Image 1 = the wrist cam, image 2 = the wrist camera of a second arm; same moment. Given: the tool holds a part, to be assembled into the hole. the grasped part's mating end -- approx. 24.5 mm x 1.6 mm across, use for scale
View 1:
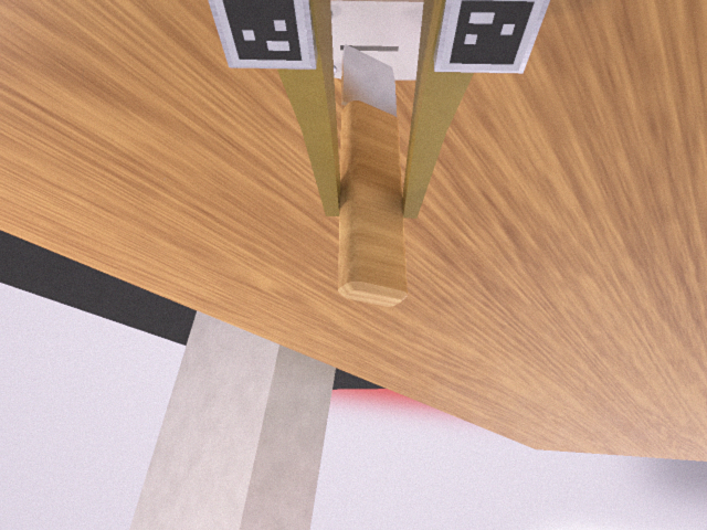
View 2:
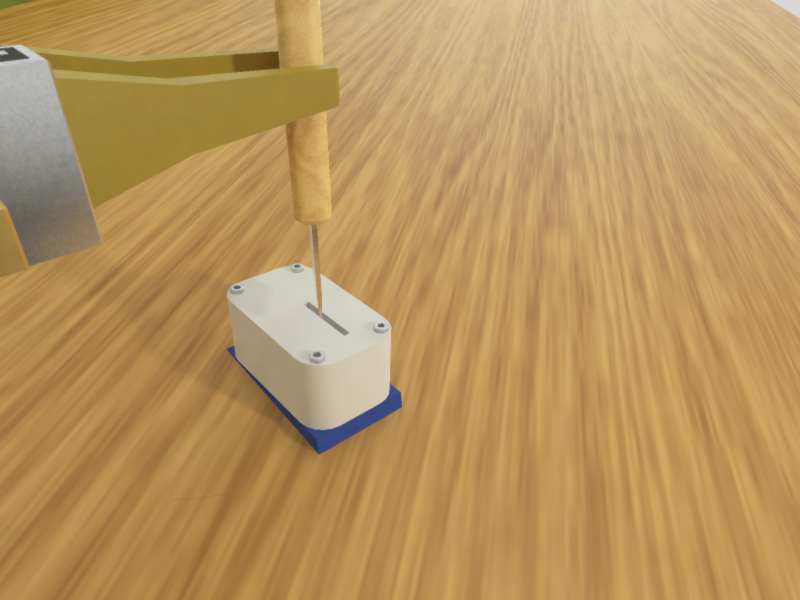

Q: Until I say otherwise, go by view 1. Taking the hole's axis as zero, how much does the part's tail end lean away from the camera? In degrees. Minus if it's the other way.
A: 0

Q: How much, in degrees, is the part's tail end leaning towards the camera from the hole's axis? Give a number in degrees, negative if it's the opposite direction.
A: 0

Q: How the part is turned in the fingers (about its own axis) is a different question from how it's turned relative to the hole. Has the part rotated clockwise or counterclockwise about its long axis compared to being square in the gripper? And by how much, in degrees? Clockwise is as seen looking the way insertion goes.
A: 30° clockwise

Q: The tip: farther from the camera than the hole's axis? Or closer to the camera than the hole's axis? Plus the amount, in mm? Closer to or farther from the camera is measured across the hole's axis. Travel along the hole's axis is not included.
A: 2.7 mm closer

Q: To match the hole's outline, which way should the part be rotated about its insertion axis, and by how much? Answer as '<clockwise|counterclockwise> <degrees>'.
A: counterclockwise 30

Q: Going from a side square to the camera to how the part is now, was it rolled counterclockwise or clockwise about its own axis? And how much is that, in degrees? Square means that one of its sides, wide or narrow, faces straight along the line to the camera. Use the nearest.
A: 31° clockwise

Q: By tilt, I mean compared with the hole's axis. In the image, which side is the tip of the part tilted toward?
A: Left
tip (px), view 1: (368, 56)
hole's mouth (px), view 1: (369, 48)
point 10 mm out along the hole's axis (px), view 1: (368, 64)
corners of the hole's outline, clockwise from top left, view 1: (339, 45), (398, 46), (398, 51), (340, 50)
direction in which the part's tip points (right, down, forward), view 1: [-0.01, -0.90, 0.43]
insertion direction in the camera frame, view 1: [0.03, -0.90, 0.43]
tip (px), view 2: (318, 300)
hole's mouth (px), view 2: (325, 318)
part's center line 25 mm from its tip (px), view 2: (313, 234)
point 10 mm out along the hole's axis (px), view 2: (324, 294)
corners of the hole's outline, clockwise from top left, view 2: (303, 304), (308, 301), (350, 333), (344, 335)
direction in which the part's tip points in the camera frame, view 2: [-0.01, 0.86, 0.51]
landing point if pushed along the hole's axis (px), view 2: (319, 320)
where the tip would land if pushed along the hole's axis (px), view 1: (369, 42)
